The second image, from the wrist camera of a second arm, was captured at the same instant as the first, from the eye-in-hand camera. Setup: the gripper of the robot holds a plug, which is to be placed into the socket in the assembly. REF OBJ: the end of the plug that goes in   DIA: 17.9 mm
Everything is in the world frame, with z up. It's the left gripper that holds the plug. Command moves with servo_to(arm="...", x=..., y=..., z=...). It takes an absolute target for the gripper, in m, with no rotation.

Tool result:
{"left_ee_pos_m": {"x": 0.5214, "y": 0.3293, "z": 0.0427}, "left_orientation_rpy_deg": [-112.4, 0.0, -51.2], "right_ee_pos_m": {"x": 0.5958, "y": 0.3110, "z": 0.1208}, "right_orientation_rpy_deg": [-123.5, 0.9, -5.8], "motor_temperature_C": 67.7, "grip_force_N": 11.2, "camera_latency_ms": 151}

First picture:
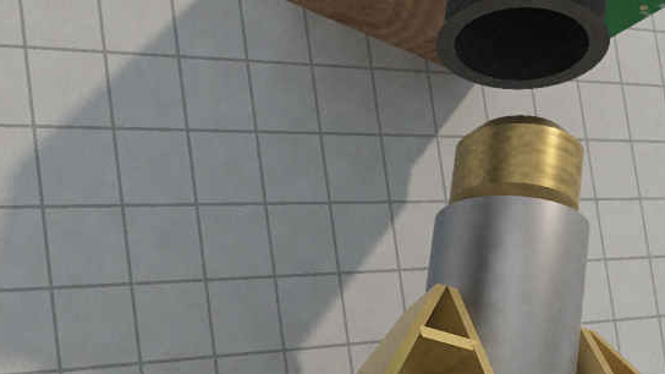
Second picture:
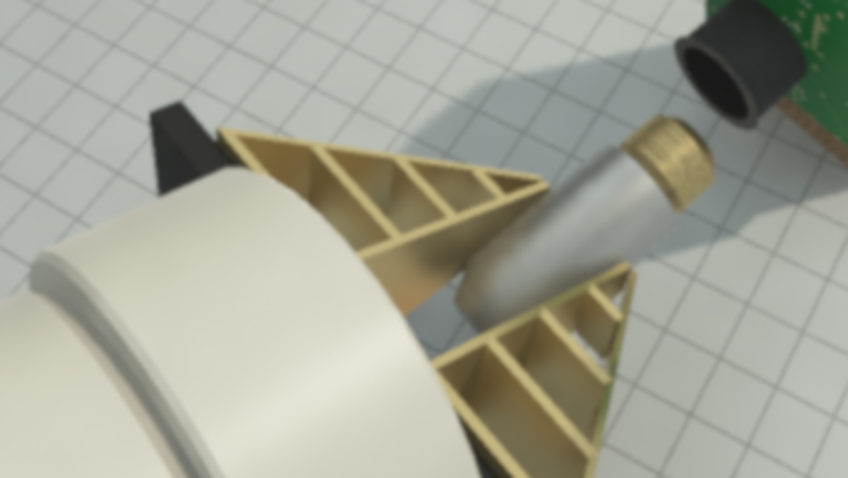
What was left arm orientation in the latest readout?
[-112.4, 0.0, -51.2]
